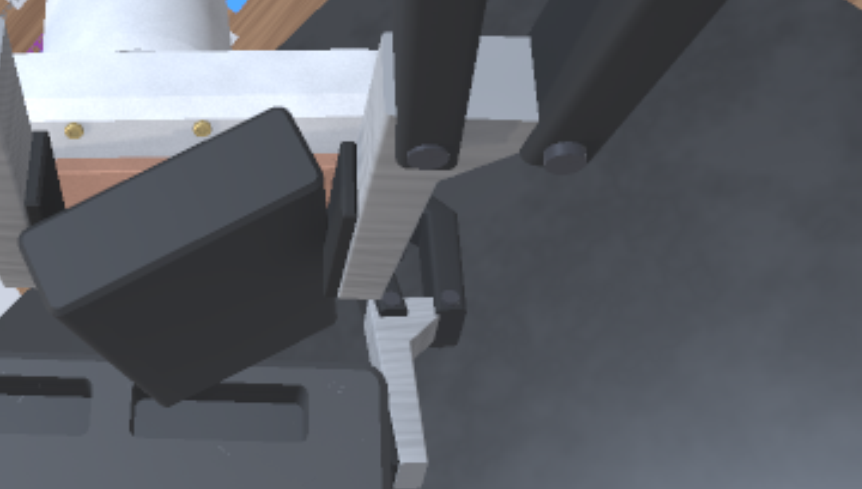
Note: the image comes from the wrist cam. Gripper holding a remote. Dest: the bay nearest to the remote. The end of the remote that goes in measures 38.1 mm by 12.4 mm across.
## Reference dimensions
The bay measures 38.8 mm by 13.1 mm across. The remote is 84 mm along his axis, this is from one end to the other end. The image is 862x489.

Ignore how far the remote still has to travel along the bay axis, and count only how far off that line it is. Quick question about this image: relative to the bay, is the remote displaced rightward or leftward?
It's displaced rightward.
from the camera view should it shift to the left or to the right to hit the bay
to the left
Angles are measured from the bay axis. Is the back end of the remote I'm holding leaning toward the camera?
Yes.
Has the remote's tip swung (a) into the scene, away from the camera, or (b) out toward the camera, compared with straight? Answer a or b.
a
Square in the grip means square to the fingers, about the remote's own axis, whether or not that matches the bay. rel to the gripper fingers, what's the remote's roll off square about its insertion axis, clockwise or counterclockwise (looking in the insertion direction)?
counterclockwise
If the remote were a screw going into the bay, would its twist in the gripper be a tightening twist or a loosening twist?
It would be a loosening twist of 28 degrees.
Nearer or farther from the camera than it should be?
farther
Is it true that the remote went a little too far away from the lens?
Yes
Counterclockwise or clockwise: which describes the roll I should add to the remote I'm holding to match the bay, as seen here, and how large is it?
Clockwise, 27°.
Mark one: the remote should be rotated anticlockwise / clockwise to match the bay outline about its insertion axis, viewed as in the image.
clockwise
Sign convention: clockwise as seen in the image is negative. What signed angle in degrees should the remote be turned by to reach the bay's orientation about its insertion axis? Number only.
-27
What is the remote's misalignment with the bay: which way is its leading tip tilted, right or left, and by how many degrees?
Right, 7 degrees
